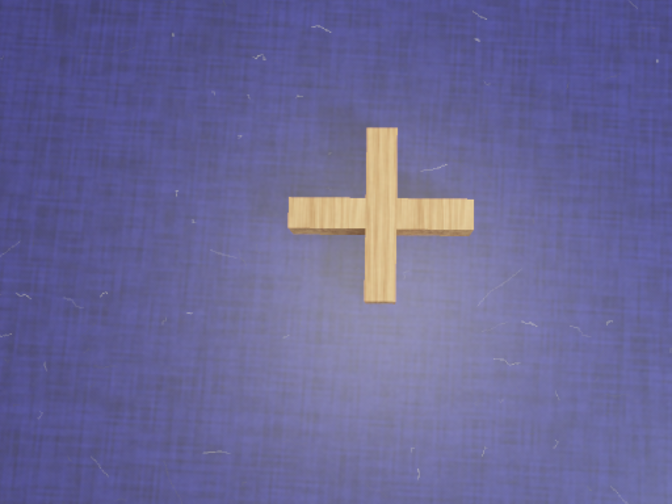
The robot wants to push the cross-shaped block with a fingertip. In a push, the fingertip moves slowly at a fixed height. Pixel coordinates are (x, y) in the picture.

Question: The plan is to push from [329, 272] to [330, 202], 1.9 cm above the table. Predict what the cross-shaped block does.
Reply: It slides, and turns clockwise by about 25° (seen from above).
